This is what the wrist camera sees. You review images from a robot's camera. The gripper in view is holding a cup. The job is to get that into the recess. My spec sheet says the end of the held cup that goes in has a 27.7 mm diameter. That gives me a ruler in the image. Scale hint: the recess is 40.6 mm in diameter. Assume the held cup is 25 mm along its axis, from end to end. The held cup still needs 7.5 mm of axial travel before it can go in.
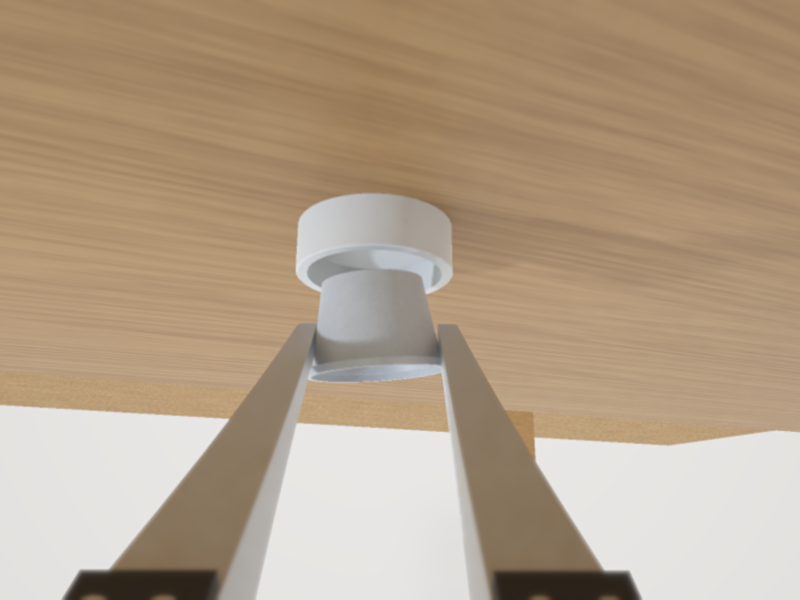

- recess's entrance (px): x=374, y=276
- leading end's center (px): x=372, y=282
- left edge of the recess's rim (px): x=306, y=274
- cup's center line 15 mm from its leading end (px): x=375, y=336
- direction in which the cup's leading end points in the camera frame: [-0.07, -0.97, 0.22]
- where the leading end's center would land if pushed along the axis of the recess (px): x=372, y=257
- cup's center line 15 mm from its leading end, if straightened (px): x=371, y=334

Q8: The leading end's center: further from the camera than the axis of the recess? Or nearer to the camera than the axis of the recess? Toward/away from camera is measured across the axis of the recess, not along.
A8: nearer

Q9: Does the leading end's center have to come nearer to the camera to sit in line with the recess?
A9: no

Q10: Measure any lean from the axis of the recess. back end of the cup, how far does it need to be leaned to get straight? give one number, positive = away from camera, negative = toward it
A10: -6°

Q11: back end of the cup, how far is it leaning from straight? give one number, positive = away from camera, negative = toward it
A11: +6°

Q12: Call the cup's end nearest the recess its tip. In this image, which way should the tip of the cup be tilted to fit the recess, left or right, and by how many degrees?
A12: Right, 4 degrees

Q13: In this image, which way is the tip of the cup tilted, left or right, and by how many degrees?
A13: Left, 4 degrees

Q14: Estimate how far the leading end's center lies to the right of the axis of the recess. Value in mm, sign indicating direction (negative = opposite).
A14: -0.6
